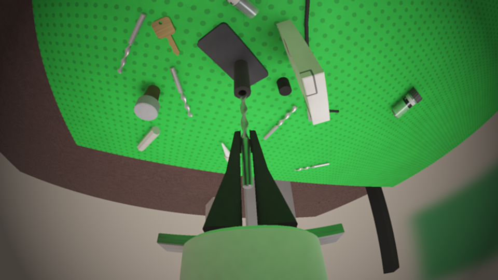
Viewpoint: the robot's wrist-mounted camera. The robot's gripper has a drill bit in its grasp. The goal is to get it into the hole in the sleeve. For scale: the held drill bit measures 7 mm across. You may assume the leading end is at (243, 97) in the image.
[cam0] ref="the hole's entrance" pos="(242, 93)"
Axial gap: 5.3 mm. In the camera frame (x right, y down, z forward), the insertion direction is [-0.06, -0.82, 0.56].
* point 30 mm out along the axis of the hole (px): (243, 116)
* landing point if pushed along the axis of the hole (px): (243, 93)
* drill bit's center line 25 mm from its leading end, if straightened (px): (244, 117)
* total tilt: 1 degree
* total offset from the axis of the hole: 0.9 mm
